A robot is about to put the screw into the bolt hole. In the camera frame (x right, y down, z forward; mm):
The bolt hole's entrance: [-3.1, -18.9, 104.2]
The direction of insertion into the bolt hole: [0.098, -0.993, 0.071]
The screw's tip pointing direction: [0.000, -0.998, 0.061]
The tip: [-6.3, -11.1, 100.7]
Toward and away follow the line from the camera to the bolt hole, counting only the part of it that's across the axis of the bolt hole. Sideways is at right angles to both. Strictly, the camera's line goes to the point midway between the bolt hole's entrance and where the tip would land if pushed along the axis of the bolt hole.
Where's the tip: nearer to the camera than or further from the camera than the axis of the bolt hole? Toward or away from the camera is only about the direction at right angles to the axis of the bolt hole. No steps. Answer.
Nearer
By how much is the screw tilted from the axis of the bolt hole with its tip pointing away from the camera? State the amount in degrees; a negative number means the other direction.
0
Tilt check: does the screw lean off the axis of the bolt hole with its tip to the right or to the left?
Left
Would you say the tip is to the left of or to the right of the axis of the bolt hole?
Left
